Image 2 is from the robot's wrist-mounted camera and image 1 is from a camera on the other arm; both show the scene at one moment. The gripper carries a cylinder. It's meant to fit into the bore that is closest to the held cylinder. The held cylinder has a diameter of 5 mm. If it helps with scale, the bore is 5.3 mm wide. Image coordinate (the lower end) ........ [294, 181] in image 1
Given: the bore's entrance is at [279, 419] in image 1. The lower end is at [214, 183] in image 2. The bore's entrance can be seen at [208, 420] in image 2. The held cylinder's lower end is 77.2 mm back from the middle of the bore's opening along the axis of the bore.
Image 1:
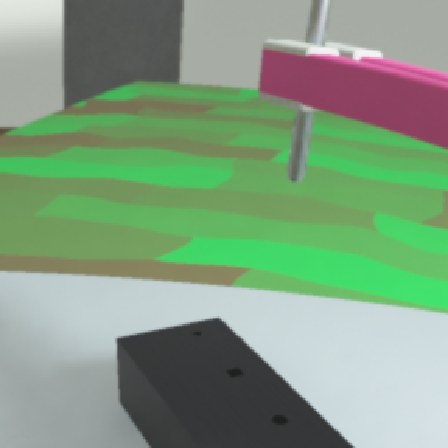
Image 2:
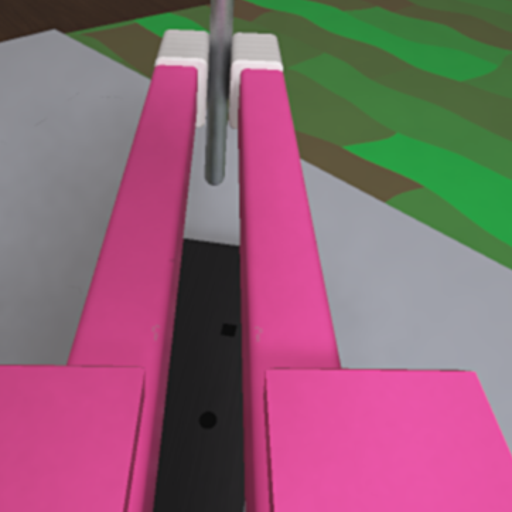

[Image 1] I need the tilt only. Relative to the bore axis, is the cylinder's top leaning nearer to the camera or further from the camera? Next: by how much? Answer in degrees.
1 degree nearer
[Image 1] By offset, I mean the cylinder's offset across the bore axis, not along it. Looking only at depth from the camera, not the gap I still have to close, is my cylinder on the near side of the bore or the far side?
It's on the far side.
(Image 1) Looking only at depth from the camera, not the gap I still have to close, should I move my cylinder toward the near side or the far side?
Toward the near side.
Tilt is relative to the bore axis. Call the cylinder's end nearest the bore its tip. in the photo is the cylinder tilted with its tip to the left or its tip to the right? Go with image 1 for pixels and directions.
left
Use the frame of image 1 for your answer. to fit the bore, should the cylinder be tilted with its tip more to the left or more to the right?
right
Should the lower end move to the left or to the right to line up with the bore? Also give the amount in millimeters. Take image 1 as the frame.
3 mm right
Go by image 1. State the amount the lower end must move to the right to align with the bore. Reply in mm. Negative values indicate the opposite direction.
+3
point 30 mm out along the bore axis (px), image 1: [288, 337]
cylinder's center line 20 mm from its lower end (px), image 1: [304, 112]
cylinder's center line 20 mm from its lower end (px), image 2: [217, 113]
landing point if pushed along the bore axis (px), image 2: [210, 406]
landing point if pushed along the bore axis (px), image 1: [272, 413]
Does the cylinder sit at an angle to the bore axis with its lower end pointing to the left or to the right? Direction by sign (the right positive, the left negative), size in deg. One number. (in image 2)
-1
